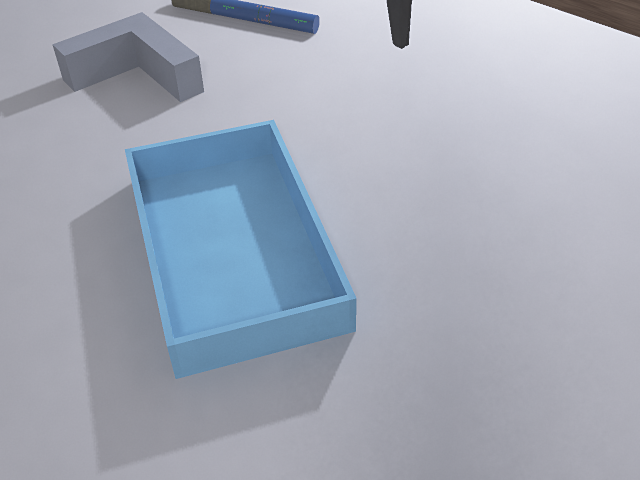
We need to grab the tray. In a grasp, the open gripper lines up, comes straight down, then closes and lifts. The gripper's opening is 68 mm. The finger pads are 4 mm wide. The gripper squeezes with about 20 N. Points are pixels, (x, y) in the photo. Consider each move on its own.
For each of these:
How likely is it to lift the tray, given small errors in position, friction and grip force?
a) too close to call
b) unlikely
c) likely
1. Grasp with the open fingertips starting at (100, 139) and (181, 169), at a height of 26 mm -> a
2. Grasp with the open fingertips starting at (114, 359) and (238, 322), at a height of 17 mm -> c
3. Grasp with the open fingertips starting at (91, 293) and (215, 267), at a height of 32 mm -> b
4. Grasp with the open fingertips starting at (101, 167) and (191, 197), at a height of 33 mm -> b
